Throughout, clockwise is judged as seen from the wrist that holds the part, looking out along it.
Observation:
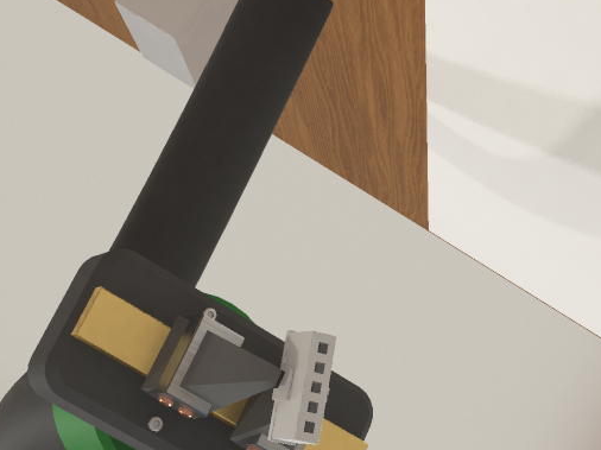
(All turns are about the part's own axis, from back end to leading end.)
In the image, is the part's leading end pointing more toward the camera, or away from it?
Toward
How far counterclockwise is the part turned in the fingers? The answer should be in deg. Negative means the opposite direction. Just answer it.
-17
